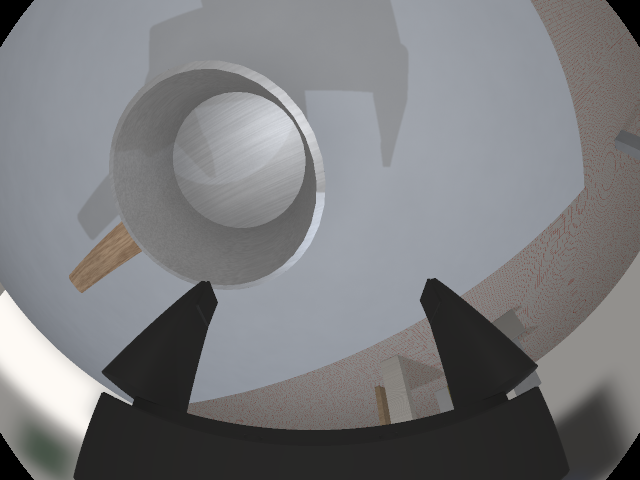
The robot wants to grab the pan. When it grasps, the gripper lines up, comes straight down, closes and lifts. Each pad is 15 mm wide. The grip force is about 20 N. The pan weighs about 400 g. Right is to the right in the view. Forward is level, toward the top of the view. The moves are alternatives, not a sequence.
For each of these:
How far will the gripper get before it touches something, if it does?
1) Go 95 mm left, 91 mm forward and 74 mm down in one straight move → About 63 mm
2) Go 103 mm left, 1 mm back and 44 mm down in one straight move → About 25 mm
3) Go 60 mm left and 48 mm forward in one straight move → All the way
